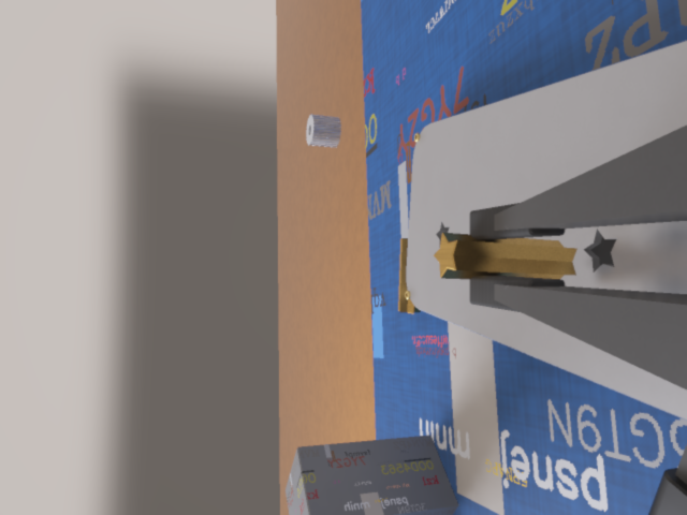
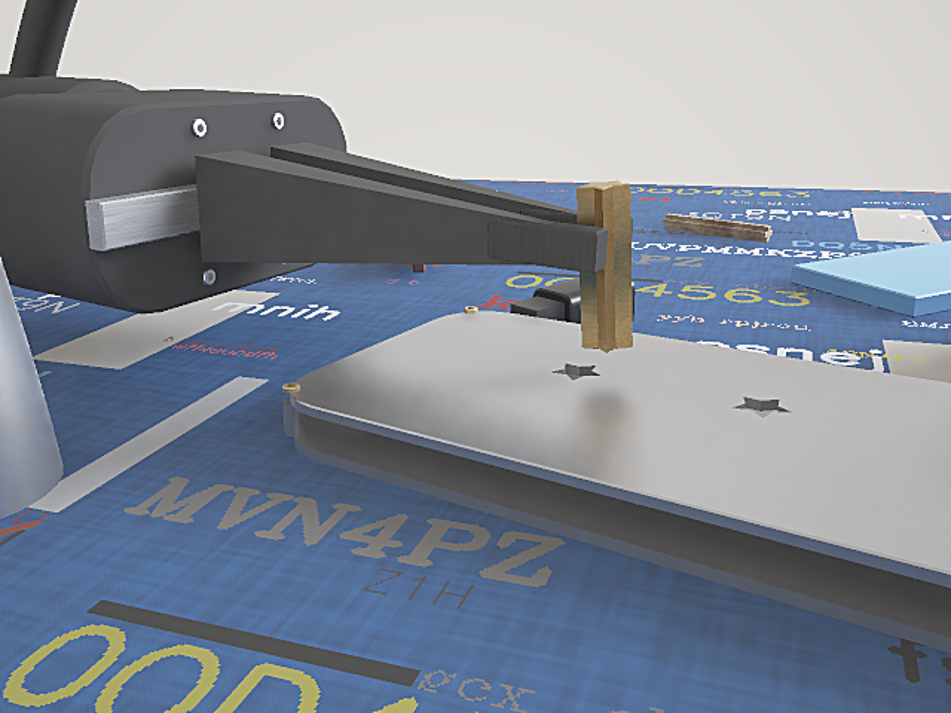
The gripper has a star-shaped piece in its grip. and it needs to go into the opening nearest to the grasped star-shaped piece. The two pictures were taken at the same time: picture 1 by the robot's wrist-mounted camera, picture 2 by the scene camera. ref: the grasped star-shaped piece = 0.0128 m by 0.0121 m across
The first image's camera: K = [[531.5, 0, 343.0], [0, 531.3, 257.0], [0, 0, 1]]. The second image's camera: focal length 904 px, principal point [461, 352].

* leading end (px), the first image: [564, 261]
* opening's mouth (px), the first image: [600, 251]
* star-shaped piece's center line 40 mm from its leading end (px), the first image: [448, 255]
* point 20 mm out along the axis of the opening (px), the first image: [543, 249]
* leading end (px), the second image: [607, 345]
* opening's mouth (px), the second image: [577, 371]
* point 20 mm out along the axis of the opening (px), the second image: [578, 296]
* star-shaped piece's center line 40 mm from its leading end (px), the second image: [603, 189]
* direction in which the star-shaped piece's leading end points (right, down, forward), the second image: [0.07, 0.95, 0.32]
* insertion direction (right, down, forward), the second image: [0.02, 0.95, 0.32]
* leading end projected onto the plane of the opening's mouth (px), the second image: [606, 371]
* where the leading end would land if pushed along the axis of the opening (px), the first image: [583, 262]
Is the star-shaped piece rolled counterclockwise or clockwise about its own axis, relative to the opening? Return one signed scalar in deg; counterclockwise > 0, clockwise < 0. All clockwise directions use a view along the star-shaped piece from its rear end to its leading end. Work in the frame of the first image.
5
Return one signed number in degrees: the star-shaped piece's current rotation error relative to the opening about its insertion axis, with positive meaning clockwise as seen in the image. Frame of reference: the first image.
-5
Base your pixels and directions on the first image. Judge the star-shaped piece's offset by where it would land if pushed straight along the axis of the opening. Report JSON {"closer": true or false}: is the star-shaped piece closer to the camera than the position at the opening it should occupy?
{"closer": false}
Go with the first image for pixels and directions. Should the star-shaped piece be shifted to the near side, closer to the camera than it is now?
Yes
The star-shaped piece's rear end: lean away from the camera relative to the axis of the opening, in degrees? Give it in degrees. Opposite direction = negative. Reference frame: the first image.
-3
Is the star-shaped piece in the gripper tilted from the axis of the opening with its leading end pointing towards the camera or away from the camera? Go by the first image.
away
